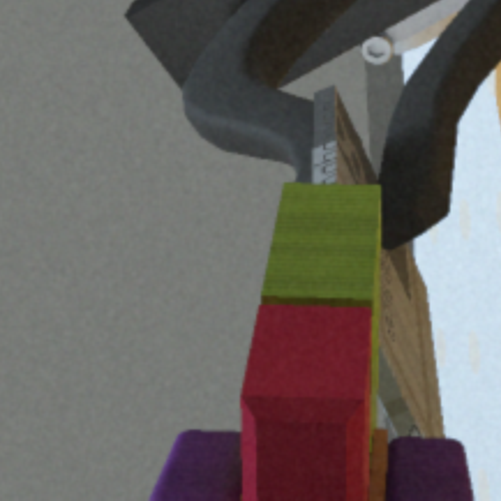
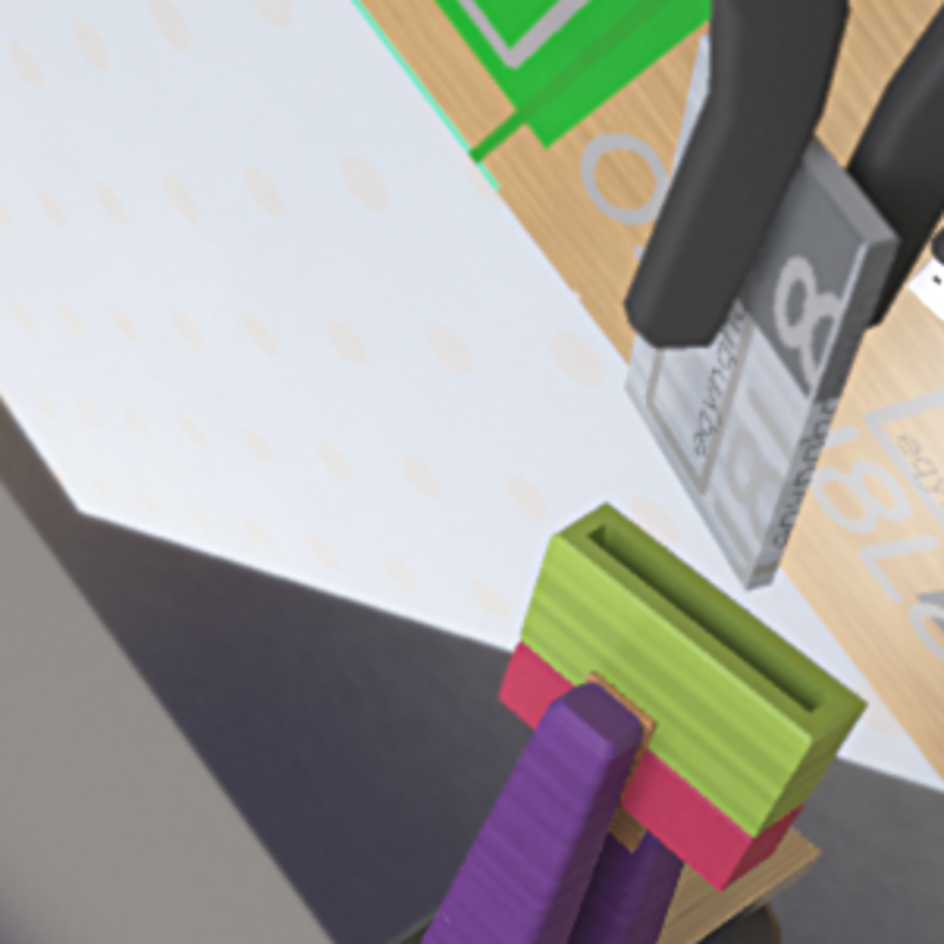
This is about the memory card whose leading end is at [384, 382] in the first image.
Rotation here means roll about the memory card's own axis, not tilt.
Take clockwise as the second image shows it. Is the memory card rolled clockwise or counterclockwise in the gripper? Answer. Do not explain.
counterclockwise

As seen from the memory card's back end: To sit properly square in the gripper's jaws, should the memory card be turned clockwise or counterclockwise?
clockwise

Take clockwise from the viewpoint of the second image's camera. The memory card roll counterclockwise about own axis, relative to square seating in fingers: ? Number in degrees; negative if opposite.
11
